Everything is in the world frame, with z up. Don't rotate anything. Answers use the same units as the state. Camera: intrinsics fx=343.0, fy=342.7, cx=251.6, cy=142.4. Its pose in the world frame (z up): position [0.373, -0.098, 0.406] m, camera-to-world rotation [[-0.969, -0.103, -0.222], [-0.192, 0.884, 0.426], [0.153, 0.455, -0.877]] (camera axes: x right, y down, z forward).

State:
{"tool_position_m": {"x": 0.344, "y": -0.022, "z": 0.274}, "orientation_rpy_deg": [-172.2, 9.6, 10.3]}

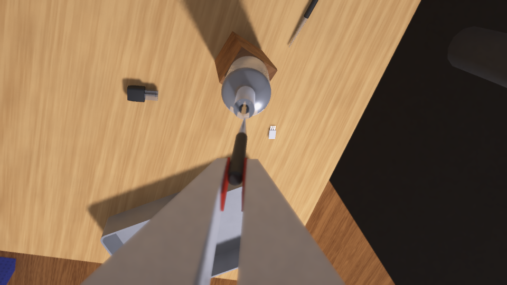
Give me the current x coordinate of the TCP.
0.344

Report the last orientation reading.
[-172.2, 9.6, 10.3]
